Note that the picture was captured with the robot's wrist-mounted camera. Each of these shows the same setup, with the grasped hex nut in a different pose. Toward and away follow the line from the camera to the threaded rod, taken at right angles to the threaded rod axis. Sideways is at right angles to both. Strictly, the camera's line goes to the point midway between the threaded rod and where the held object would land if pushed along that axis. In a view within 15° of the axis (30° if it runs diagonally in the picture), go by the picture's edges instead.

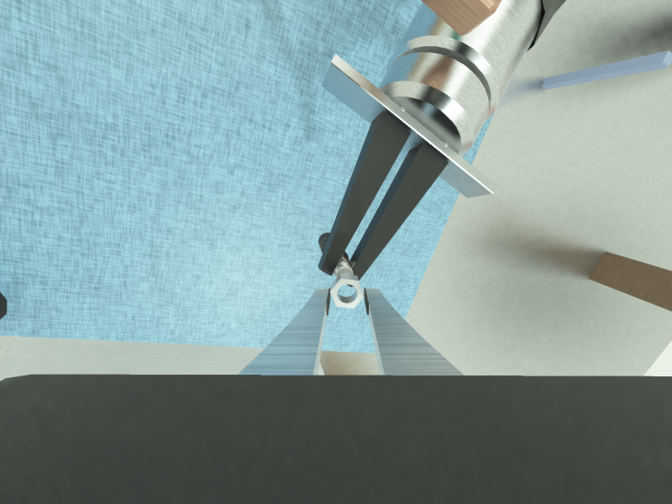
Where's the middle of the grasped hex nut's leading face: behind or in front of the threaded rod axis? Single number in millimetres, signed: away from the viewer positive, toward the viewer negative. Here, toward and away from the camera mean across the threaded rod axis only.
6.2

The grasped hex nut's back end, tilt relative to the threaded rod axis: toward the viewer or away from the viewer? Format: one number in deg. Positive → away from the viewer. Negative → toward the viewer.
-3

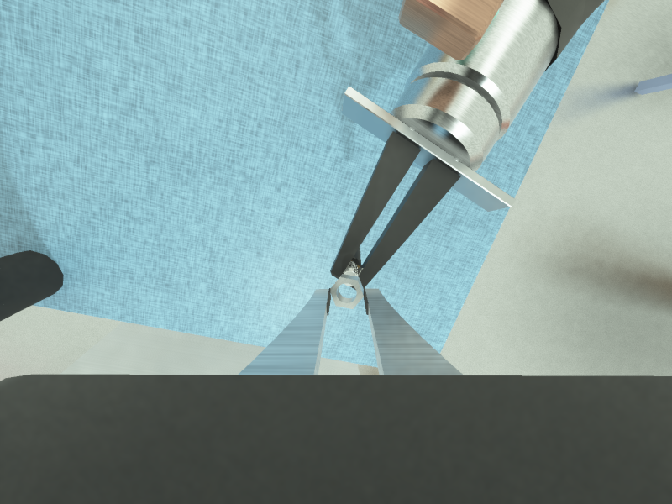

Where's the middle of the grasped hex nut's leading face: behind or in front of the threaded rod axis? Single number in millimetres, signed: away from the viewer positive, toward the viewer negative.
1.4

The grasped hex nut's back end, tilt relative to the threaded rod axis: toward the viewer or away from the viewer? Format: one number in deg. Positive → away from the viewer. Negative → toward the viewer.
-3

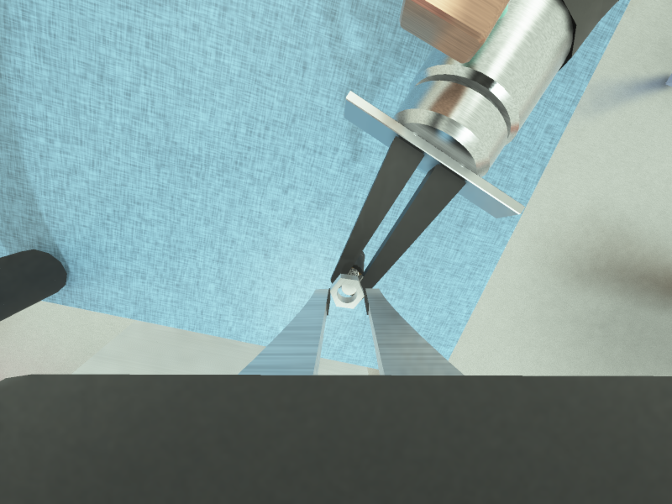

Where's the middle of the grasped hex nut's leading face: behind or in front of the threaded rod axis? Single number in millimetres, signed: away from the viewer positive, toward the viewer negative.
-3.4

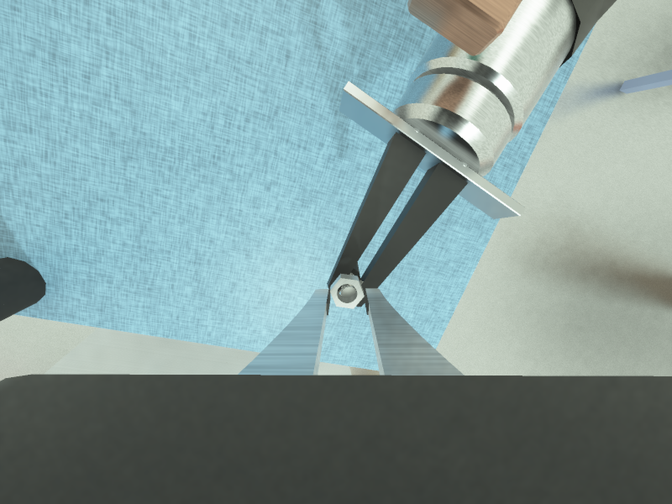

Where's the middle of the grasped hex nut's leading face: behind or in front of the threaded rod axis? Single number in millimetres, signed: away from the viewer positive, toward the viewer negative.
-3.8

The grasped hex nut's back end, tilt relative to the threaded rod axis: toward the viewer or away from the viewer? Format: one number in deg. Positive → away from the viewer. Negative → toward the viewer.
0

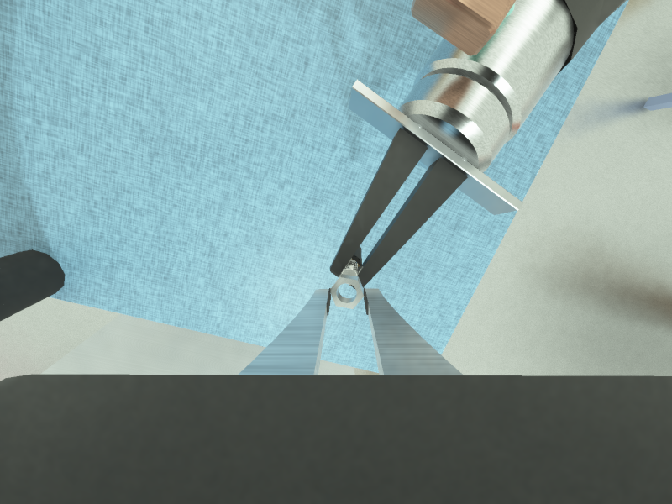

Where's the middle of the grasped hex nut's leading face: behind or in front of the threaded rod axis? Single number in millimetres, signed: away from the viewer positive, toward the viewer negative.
4.2

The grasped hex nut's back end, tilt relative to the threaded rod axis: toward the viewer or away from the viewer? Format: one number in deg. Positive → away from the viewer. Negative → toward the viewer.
-2

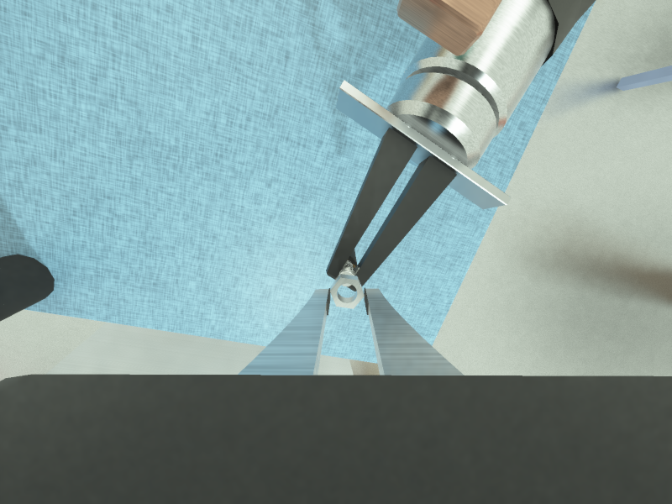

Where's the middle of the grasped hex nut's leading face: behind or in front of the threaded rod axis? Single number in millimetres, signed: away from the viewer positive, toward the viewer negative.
1.5

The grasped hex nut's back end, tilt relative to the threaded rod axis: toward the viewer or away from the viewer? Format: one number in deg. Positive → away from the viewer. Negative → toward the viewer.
-3

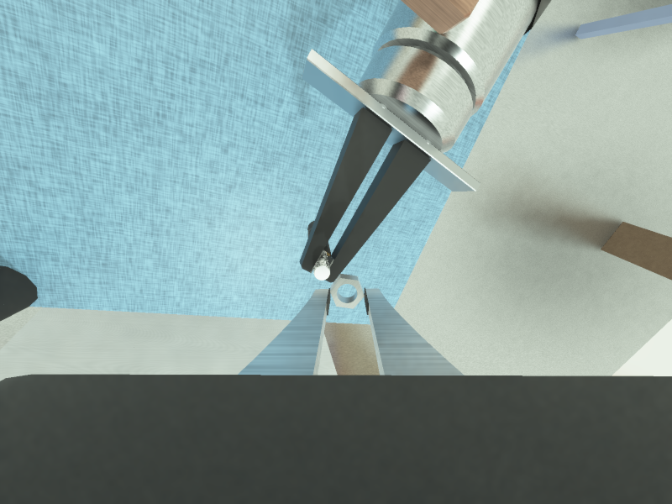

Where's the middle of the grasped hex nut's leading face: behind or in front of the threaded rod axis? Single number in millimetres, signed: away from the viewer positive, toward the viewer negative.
5.4

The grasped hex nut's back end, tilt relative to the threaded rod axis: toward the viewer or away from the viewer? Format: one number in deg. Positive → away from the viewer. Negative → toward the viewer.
-11

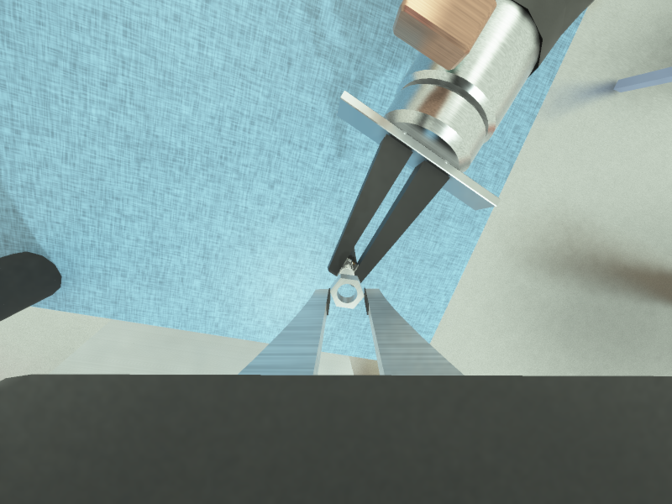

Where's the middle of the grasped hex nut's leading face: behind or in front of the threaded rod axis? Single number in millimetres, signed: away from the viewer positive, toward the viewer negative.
0.0

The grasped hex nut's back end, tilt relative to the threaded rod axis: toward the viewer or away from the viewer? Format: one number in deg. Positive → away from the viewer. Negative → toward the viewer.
0
